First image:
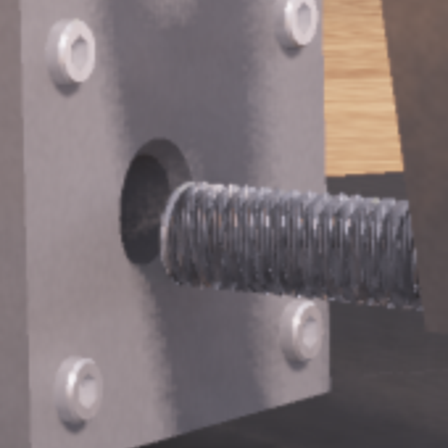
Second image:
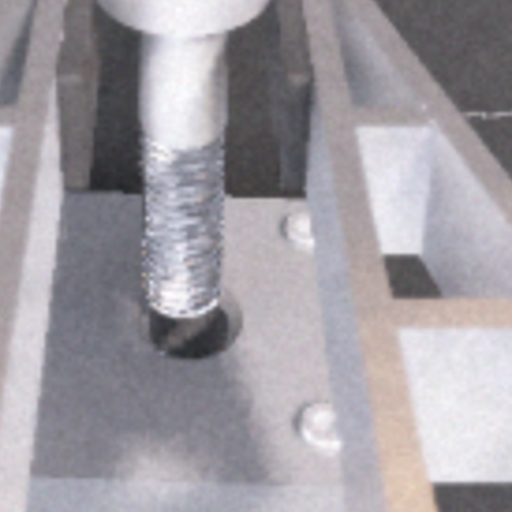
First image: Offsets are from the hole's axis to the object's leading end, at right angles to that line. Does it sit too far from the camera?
Yes.
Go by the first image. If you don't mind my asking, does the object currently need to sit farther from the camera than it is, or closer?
closer
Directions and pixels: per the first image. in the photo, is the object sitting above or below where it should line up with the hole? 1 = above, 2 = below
2
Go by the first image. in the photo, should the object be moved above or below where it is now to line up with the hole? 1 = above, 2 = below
1
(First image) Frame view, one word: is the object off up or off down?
down
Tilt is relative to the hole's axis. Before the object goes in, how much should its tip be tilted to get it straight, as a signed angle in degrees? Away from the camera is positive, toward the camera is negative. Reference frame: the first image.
+2°
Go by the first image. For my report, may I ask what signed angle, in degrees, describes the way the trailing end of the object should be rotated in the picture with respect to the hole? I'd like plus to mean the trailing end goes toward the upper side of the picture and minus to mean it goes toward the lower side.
+2°
